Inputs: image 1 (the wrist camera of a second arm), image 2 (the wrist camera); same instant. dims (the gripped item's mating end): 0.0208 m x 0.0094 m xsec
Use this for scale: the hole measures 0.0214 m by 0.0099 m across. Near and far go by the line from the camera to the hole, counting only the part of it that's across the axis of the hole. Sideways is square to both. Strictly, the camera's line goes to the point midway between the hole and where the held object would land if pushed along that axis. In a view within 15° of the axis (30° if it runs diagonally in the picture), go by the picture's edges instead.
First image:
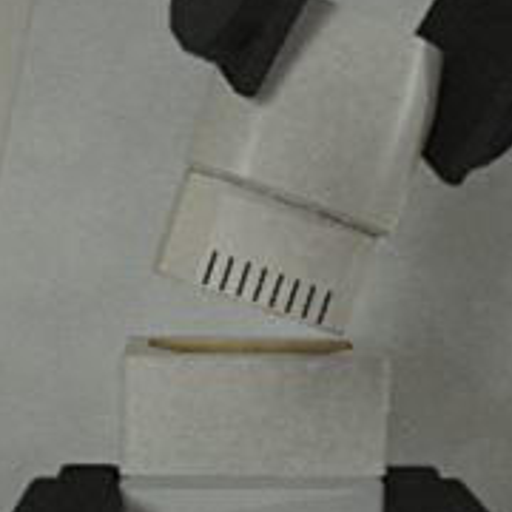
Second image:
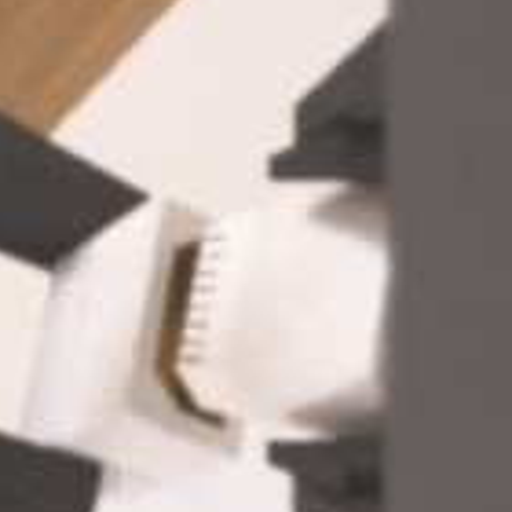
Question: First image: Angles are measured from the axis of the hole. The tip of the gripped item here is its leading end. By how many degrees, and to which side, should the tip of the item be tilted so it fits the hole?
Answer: 18° to the right
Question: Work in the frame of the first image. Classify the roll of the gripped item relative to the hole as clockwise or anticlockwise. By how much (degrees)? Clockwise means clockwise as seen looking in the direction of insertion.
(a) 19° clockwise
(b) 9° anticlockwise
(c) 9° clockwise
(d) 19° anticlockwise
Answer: b
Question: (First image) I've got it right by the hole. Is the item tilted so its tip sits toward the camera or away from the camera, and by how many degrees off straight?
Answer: Tip toward the camera, 5°
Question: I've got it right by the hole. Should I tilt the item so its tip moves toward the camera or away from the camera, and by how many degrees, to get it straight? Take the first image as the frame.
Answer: Tip away from the camera, 5°
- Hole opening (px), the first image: (251, 345)
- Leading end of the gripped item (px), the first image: (250, 304)
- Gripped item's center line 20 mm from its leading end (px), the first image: (314, 119)
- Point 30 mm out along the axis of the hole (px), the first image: (256, 49)
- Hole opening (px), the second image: (201, 324)
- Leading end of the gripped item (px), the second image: (226, 310)
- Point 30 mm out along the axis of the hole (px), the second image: (403, 221)
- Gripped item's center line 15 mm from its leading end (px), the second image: (320, 310)
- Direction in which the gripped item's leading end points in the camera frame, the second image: [-0.58, -0.01, 0.81]
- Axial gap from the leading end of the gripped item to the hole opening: 4 mm
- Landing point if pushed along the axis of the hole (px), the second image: (201, 322)
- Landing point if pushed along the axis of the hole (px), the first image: (249, 345)
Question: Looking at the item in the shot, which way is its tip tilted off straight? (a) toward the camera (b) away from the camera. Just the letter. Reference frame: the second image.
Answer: b
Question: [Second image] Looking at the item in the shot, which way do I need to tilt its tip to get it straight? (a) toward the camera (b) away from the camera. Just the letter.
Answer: a
